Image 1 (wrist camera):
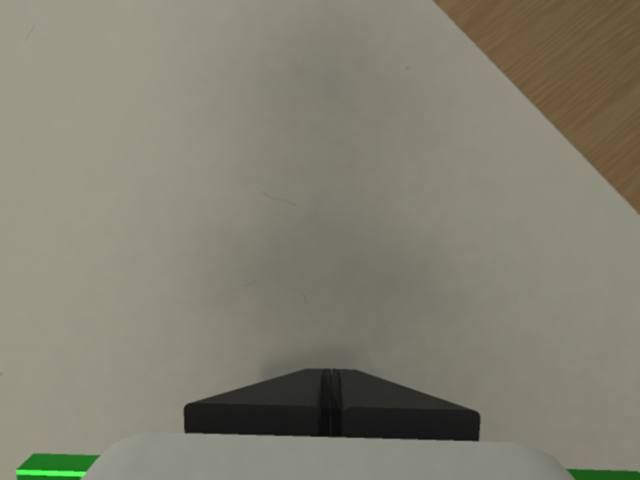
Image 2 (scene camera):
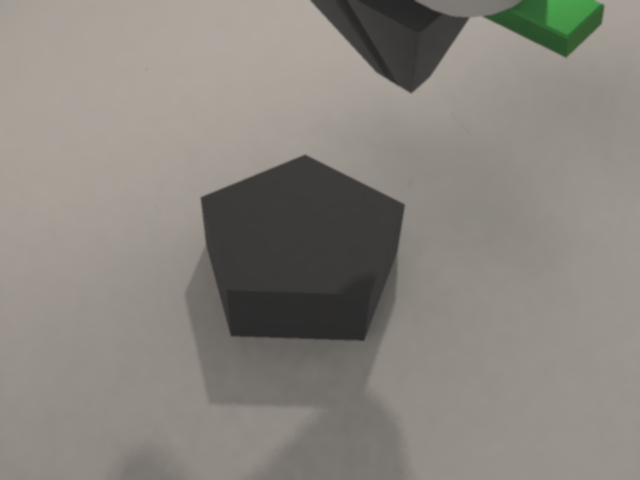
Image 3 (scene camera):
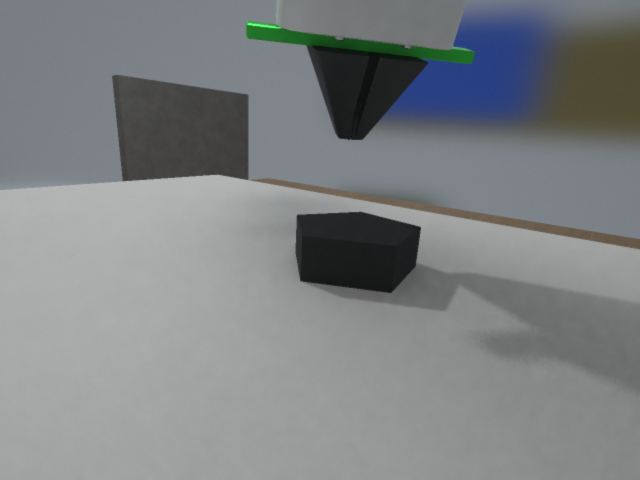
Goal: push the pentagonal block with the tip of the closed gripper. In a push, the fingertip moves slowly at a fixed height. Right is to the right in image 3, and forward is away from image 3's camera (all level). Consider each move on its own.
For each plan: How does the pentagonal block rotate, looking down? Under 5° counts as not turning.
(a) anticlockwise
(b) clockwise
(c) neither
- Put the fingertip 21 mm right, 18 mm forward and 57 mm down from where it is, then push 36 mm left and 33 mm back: a
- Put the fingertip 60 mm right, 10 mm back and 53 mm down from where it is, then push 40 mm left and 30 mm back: b
